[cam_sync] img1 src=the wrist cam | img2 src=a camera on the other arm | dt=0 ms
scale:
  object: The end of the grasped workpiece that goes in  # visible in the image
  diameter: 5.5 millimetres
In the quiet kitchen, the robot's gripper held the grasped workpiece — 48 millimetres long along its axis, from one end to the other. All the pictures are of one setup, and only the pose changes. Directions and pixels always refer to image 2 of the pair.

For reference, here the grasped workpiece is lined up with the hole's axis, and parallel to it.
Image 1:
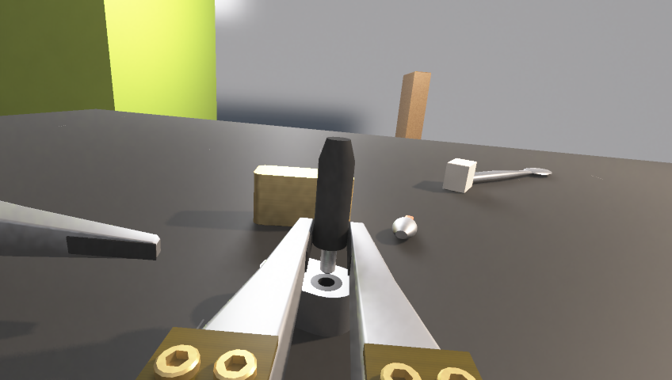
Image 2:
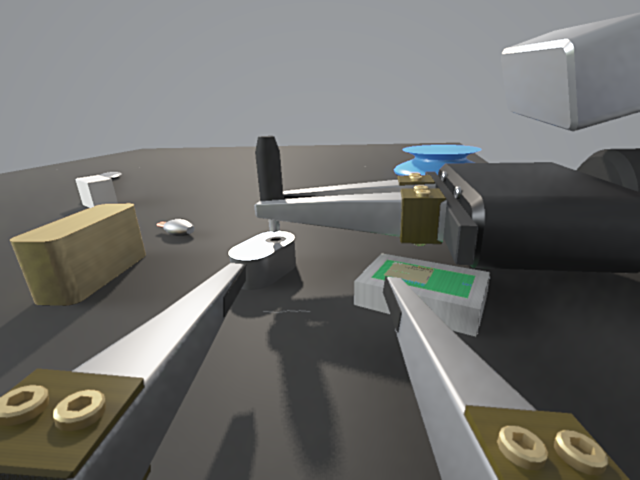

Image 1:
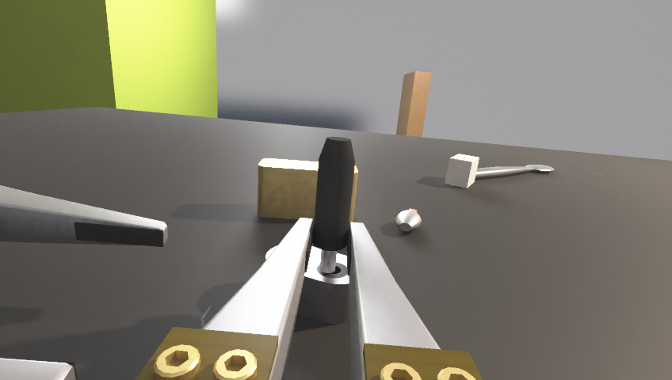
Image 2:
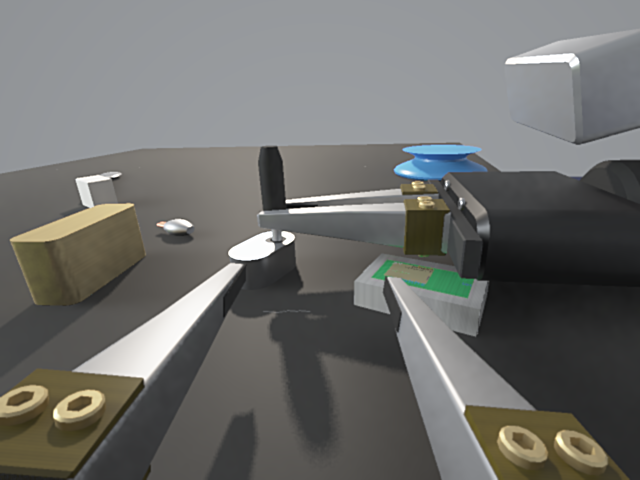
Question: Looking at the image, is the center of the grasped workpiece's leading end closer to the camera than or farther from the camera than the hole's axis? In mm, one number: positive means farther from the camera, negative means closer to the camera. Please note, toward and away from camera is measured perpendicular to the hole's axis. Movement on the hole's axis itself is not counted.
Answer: -2.3

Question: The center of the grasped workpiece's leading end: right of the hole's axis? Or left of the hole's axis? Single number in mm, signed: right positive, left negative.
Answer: 0.9

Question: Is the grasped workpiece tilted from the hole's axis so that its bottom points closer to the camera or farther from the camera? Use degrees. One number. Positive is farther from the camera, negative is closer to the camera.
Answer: 0

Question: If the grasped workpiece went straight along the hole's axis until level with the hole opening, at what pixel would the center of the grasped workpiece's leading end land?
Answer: (277, 240)

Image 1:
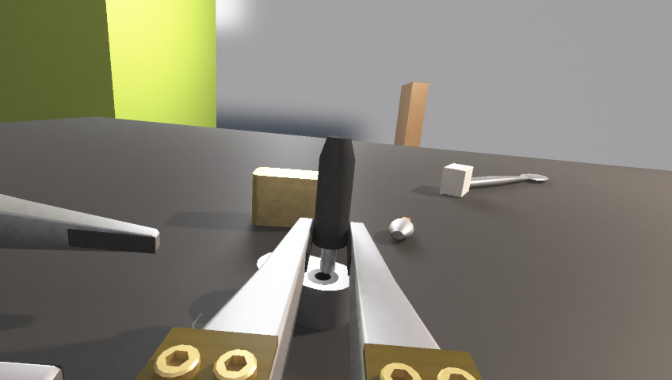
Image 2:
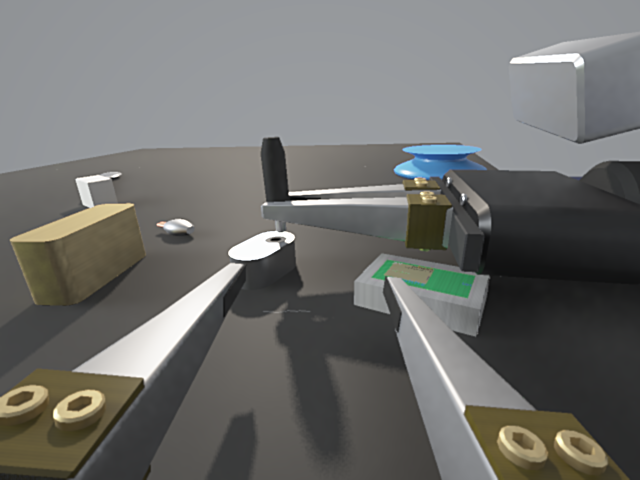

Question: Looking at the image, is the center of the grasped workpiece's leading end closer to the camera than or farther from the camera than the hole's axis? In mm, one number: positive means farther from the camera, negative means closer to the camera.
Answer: 0.4

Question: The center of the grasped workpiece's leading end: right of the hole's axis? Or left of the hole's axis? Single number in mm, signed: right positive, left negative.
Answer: 3.3

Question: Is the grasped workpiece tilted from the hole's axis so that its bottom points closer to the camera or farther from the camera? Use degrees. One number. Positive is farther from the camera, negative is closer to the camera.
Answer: -1

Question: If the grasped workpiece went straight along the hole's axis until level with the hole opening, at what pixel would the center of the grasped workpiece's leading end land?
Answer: (282, 238)

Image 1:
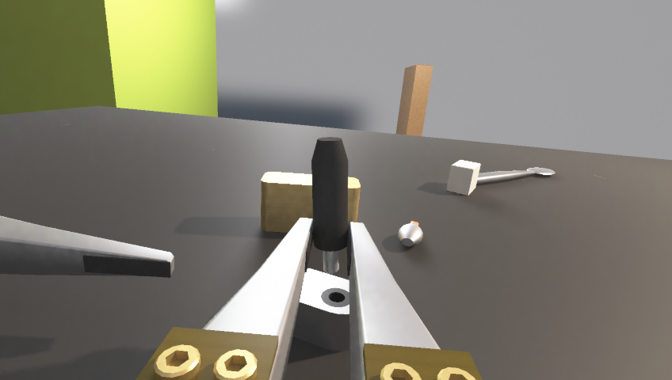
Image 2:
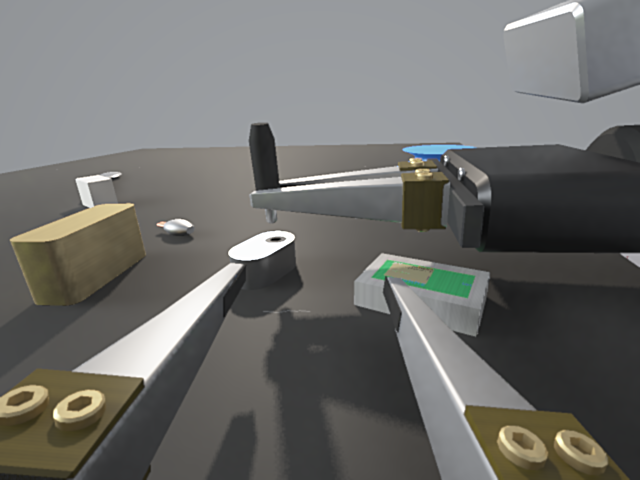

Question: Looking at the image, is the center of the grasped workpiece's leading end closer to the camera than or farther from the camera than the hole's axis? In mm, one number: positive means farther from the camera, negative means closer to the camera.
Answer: -2.8

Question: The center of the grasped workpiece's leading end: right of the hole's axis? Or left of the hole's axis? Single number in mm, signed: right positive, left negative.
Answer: -1.0

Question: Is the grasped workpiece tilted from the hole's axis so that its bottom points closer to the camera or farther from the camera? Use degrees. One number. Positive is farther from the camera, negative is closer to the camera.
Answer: 5

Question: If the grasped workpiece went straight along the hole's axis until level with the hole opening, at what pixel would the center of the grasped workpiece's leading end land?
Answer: (274, 241)

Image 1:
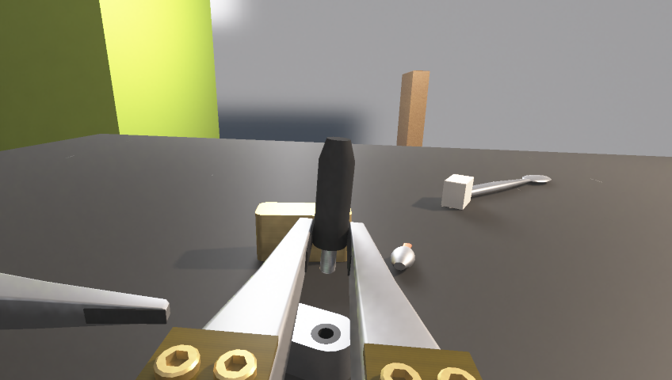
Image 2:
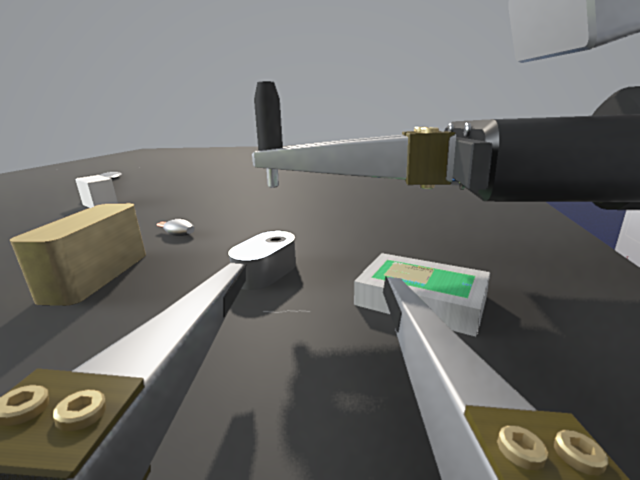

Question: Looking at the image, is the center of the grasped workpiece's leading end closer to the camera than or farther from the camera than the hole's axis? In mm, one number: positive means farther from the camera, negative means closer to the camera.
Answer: -0.4

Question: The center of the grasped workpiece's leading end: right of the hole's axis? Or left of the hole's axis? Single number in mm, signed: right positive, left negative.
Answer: 1.3

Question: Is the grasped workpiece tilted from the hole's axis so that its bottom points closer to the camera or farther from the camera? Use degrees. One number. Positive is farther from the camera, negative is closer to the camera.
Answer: -3

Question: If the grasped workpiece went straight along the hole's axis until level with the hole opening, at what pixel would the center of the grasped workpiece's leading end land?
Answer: (278, 239)

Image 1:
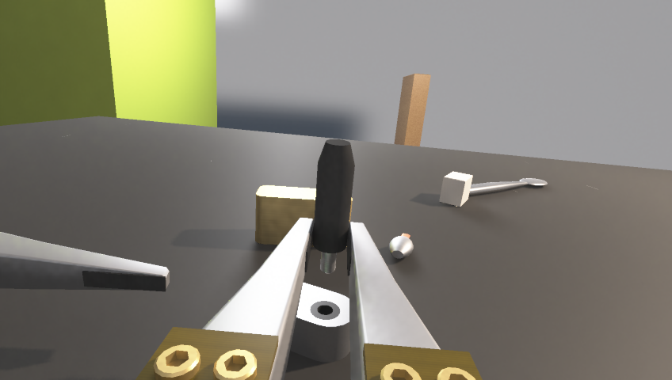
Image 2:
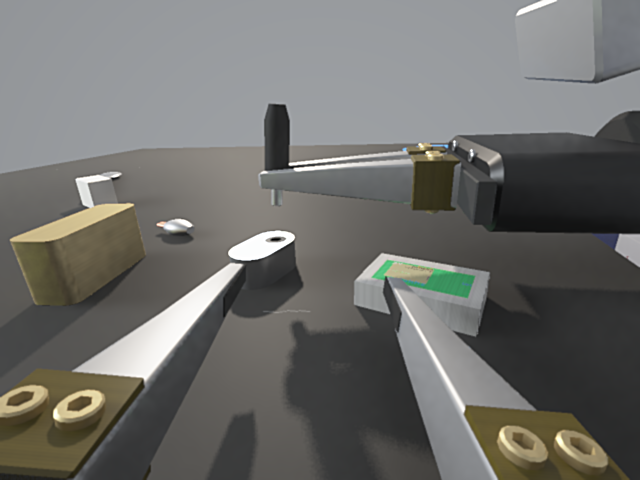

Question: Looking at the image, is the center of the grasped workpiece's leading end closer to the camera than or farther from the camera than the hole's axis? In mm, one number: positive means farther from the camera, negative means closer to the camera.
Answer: -1.1

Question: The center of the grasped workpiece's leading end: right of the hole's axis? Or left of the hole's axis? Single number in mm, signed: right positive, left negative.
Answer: 2.1

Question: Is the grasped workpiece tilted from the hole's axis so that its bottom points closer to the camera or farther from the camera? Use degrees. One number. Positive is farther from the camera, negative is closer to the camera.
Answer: 2

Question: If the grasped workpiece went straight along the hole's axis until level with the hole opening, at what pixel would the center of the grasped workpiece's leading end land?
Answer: (280, 239)
